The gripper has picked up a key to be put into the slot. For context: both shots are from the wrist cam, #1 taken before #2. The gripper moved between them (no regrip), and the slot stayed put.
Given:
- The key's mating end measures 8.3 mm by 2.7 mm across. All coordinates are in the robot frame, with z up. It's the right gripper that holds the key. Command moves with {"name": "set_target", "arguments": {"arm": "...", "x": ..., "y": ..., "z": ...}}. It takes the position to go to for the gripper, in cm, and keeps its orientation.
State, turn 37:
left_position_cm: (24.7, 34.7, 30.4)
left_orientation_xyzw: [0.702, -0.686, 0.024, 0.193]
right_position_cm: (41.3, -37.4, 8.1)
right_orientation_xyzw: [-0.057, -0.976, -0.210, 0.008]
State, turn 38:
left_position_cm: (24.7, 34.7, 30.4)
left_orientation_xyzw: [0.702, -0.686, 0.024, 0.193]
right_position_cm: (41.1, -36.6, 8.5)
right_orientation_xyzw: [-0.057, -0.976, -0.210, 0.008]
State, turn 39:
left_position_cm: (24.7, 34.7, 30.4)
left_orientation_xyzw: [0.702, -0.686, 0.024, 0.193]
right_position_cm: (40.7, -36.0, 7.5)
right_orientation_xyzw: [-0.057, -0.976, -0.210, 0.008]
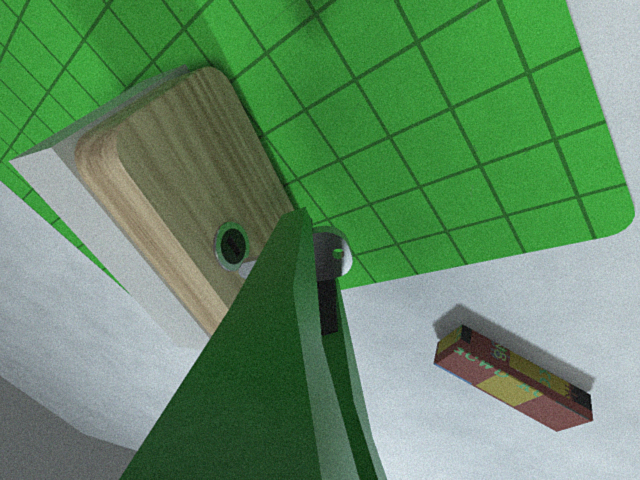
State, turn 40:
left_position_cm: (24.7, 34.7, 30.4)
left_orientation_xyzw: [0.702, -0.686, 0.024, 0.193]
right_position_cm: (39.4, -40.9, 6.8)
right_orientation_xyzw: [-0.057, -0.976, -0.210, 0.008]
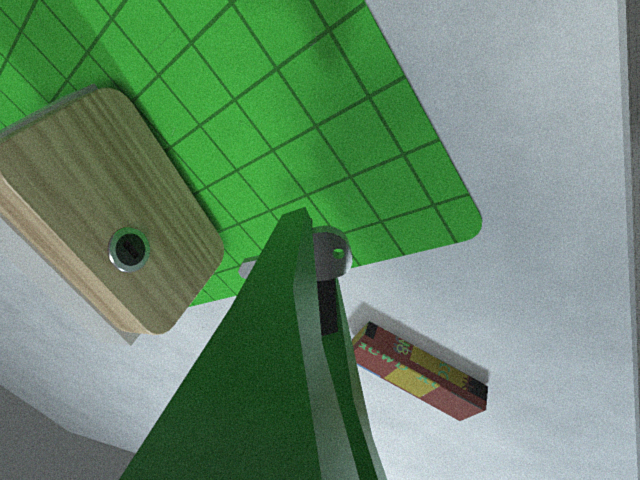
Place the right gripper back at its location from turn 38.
{"name": "set_target", "arguments": {"arm": "right", "x": 41.1, "y": -36.6, "z": 8.5}}
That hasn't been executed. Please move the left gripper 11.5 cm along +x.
{"name": "set_target", "arguments": {"arm": "left", "x": 36.2, "y": 34.7, "z": 30.4}}
